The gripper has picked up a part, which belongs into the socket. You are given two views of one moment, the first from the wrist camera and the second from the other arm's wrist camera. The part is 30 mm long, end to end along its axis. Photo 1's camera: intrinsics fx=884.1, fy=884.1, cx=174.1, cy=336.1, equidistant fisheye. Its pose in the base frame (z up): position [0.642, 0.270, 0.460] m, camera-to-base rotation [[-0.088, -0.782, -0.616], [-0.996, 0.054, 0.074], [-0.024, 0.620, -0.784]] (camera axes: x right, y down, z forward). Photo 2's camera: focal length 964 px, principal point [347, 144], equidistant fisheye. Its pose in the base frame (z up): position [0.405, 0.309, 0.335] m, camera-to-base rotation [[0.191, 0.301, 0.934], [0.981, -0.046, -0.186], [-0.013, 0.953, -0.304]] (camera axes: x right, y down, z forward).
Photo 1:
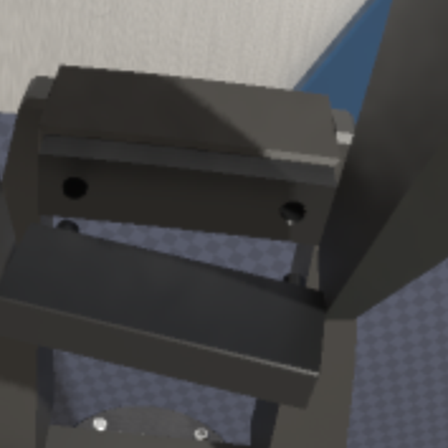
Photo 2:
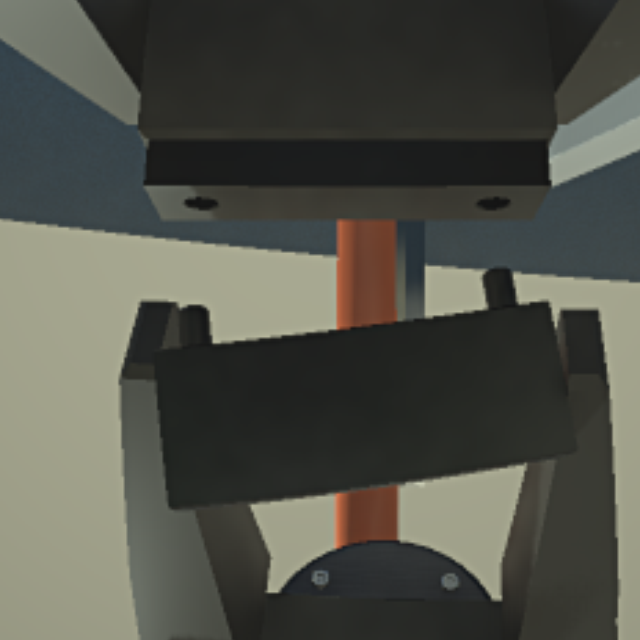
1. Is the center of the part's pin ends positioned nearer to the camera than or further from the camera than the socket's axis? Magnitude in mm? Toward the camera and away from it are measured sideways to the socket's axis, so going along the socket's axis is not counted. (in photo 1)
2.8 mm further
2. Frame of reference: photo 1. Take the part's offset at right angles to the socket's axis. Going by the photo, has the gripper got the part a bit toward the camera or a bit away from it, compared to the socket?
A bit away from the camera, 2.8 mm.
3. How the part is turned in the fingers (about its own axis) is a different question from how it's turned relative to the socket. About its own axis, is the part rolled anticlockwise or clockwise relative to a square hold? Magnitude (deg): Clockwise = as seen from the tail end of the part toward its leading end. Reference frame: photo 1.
7° clockwise
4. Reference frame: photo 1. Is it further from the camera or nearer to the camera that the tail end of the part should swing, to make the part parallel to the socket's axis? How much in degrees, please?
1° further
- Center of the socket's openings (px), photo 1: [184, 199]
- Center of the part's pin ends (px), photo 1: [180, 253]
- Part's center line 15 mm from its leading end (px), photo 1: [166, 300]
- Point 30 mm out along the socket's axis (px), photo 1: [178, 293]
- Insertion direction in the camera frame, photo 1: [0.05, -0.69, 0.72]
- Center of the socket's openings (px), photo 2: [347, 204]
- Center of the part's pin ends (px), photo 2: [346, 290]
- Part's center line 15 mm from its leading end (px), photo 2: [360, 388]
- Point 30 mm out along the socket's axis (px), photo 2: [347, 393]
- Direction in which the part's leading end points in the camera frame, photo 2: [-0.14, -0.91, 0.38]
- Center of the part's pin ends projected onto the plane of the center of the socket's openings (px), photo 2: [346, 198]
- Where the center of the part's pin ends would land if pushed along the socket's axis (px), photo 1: [183, 210]
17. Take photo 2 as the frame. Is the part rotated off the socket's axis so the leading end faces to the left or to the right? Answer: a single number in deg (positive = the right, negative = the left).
-8
